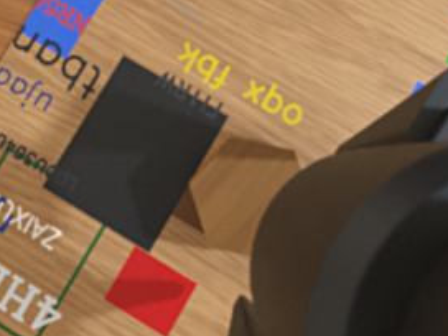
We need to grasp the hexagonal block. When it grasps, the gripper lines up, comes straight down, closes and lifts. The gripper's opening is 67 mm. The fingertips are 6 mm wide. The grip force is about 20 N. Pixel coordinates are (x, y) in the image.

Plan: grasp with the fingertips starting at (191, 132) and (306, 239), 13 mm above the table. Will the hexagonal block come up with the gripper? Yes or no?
Yes
